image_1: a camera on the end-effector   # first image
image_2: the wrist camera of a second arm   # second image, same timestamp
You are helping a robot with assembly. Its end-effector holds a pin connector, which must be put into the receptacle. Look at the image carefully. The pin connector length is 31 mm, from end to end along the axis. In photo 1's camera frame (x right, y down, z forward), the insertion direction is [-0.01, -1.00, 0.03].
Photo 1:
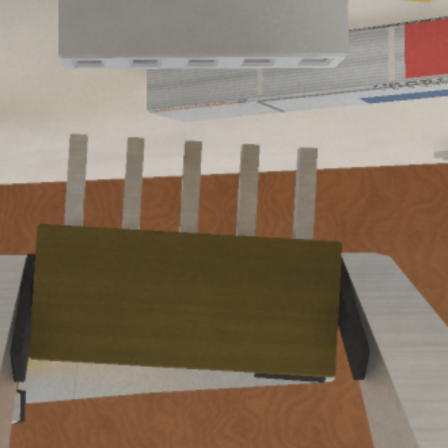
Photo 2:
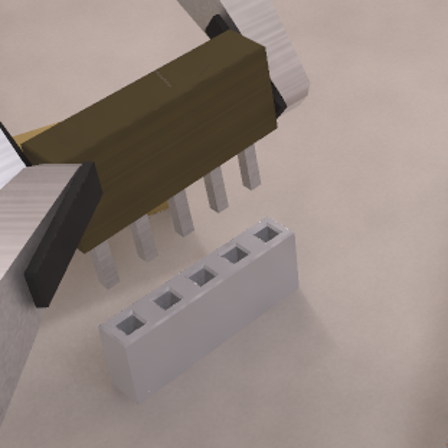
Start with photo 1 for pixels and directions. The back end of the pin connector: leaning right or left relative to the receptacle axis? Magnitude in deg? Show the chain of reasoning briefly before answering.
Leading end at (193, 141)
30 mm back along its center line: (181, 356)
If it were straight, that would be at (195, 357)
The difference has a component of 14.1 px left
At about 7.22 px/mm, that's 14.1 / 7.22 = 2.0 mm
Its back end leans asin(2.0 / 30) = 4° that way, so its leading end points right
So: 4 degrees left
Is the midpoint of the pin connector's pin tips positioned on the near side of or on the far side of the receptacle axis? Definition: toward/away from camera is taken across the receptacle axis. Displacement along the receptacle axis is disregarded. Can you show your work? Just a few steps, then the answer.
Photo 1: leading end at (193, 141), receptacle at (201, 63)
Photo 2: leading end at (184, 230), receptacle at (201, 275)
Let g be the gap along the axis, d the offset away from photo 1's camera, and s the offset to the right in photo 1
s ≈ -1.3 mm
In photo 1 it looks 10.8 mm out along the axis: 0.97 g + 0.22 d = 10.8
In photo 2 it looks 8.4 mm out along the axis: 0.74 g - 0.54 d + 0.41 s = 8.4
Solving: g = 11.4 mm, d = -1.0 mm
So: near side
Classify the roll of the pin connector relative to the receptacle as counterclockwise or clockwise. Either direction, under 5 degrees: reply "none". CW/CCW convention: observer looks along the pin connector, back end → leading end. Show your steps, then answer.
Across its leading end, its midline runs from (70, 134) to (316, 149)
Matched to the receptacle, that would run from (70, 134) to (316, 149)
So it's rolled about 0°
So: none
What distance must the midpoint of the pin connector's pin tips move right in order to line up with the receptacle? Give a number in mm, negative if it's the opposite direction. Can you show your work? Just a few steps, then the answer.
Leading end at (193, 141), receptacle at (201, 63)
Gap along the axis ≈ 11.3 mm
Pushed straight in, it lands at (192, 61)
Its miss has a component of 9.2 px left
Scale that way ≈ 7.12 px/mm
Offset = 9.2 / 7.12 = 1.3 mm
So: 1.3
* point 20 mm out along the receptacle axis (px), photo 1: (203, 204)
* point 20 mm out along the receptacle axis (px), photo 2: (188, 191)
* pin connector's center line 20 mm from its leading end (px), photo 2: (163, 144)
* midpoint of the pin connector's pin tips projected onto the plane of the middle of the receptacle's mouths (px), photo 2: (192, 276)
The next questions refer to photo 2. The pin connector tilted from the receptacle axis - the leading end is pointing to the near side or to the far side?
far side
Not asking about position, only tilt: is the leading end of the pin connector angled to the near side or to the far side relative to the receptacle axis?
far side
